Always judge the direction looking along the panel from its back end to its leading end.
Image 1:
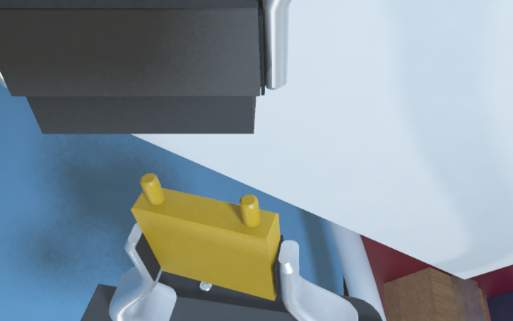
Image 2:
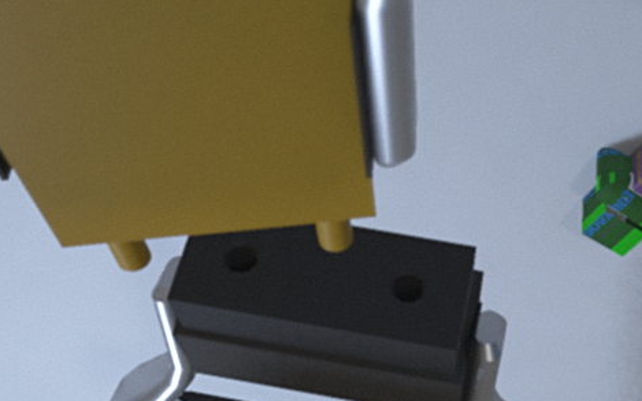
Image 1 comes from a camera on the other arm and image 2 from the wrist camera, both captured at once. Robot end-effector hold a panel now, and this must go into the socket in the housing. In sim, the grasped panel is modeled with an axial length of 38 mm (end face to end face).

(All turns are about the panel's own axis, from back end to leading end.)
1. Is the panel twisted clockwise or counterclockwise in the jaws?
Counterclockwise
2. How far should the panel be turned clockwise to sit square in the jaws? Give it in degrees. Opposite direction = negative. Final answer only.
7
